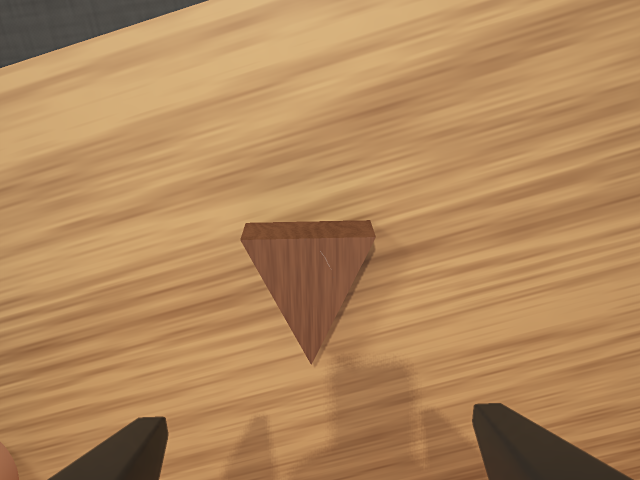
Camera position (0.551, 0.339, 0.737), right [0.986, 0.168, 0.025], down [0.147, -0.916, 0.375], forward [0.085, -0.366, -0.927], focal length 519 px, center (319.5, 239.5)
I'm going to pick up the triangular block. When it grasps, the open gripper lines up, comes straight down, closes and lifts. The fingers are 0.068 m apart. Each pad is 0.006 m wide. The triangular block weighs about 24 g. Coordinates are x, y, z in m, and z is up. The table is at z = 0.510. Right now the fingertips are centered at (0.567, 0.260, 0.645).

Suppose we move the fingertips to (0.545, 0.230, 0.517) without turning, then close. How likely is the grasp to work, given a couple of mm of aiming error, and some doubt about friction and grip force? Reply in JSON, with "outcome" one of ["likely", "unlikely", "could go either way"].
{"outcome": "unlikely"}
